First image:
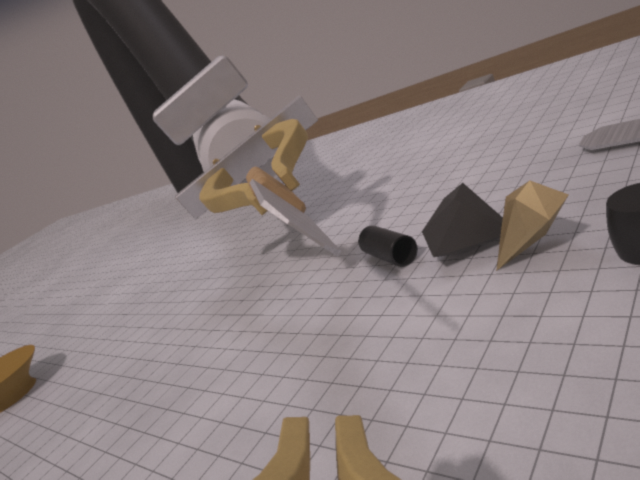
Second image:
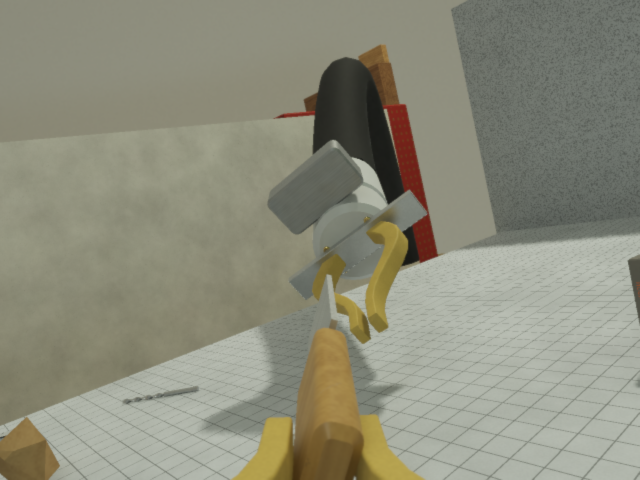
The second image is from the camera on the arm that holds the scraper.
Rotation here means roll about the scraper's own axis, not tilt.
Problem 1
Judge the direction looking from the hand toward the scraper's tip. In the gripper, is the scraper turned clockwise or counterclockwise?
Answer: Clockwise
